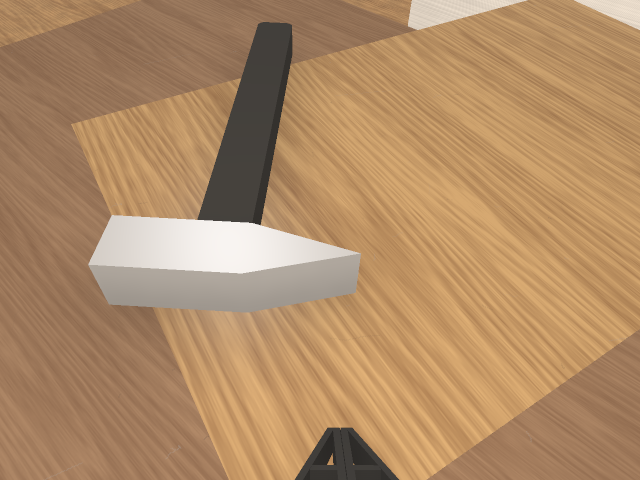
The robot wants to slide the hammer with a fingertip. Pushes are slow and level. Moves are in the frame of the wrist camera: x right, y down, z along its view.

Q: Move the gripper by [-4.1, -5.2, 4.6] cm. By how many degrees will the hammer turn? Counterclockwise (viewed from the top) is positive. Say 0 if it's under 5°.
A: 0

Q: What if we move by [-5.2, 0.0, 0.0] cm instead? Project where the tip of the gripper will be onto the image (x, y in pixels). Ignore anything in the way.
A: [167, 438]

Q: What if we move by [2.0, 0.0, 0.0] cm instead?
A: [405, 438]

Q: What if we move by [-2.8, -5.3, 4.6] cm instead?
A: [265, 259]
